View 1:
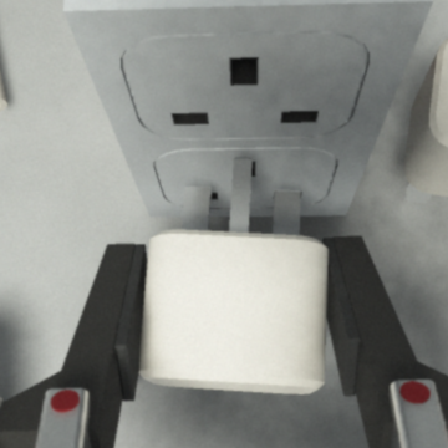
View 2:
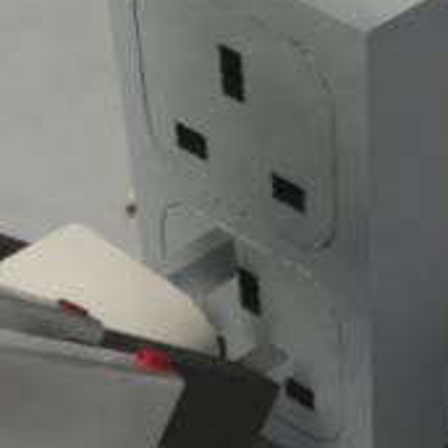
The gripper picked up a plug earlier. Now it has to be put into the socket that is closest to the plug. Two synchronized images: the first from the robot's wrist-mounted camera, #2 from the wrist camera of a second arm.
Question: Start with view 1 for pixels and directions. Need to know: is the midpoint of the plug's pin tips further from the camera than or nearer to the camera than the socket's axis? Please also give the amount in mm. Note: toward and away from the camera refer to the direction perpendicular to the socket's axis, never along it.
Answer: Nearer, 10 mm
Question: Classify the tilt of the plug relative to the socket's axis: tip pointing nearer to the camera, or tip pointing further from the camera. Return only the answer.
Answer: Nearer
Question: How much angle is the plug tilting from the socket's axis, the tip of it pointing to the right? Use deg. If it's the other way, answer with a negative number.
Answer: 3
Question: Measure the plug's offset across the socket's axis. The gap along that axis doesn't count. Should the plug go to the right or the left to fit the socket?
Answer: It should go to the right.
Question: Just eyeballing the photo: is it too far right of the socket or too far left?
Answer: It's too far left.
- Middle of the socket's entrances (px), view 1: (245, 181)
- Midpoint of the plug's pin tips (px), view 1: (242, 175)
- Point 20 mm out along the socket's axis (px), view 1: (245, 258)
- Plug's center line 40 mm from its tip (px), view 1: (233, 347)
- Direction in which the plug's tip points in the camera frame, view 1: [0.06, -0.97, 0.24]
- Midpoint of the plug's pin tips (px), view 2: (233, 284)
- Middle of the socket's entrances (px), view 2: (252, 325)
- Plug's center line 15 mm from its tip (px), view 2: (167, 325)
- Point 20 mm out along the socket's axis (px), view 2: (170, 380)
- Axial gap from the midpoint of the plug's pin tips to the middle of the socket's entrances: 3 mm
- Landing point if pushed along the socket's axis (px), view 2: (245, 277)
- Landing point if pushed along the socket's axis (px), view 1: (242, 164)
